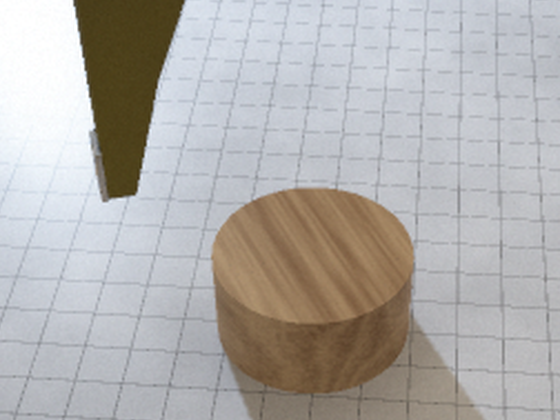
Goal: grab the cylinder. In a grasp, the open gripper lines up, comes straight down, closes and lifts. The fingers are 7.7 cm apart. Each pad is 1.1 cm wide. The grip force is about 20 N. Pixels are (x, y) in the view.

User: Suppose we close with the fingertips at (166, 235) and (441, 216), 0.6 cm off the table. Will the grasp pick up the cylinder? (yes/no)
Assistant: no
